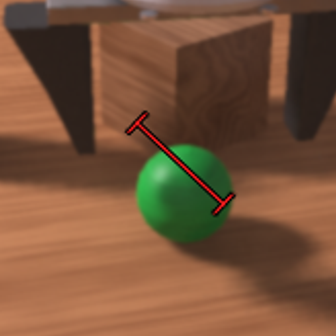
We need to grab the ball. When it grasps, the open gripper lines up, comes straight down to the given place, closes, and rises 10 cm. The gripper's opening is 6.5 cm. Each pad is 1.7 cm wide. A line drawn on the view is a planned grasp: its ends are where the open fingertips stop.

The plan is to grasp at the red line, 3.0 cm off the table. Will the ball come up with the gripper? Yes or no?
No
